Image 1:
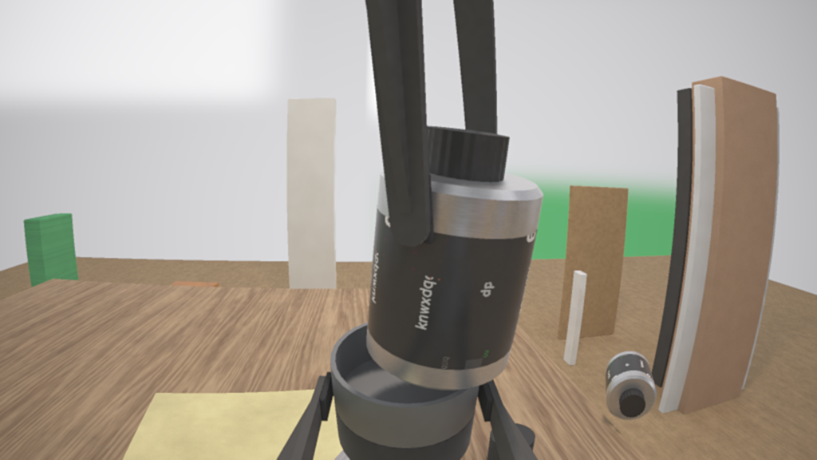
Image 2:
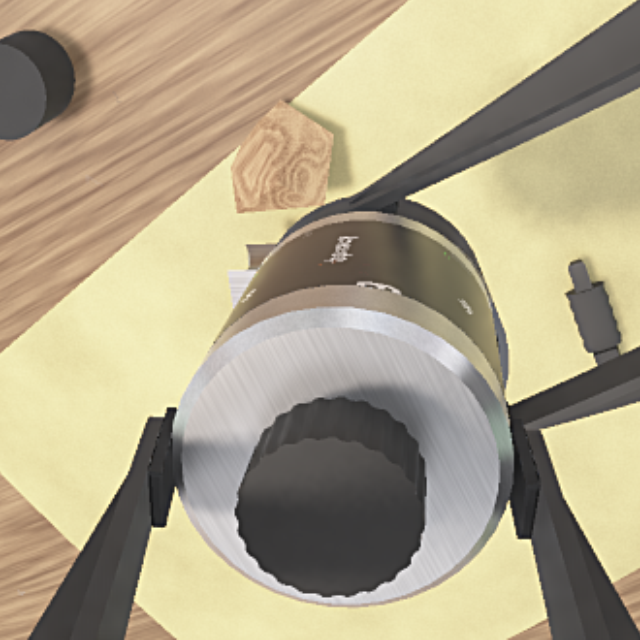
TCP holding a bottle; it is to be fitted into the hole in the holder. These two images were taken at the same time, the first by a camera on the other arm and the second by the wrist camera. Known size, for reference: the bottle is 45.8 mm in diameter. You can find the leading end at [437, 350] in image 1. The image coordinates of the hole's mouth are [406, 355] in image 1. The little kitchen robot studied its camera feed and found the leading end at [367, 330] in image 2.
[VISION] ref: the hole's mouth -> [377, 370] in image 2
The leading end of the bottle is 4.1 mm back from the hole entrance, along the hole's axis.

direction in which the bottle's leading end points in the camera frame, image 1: [-0.10, 0.95, 0.28]
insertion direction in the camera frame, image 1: [-0.02, 0.94, 0.34]
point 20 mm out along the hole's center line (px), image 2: [381, 418]
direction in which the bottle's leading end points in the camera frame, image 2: [0.10, -0.10, 0.99]
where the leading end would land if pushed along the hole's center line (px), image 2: [367, 322]
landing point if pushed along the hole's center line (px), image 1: [436, 360]
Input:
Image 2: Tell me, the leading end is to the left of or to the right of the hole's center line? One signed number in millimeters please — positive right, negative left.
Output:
-1.3
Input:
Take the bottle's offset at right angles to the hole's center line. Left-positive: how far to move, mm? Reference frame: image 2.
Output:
-1.3 mm
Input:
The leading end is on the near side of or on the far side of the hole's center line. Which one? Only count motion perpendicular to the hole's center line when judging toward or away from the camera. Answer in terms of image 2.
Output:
near side
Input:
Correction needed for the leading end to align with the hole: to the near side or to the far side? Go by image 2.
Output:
far side
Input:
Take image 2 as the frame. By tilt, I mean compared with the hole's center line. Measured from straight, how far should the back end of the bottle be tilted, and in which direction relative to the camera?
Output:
3.2°, away from the camera
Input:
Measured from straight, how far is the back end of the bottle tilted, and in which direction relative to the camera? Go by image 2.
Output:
3.2°, toward the camera
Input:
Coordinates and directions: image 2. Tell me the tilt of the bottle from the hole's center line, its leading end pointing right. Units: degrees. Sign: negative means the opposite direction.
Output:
4.9
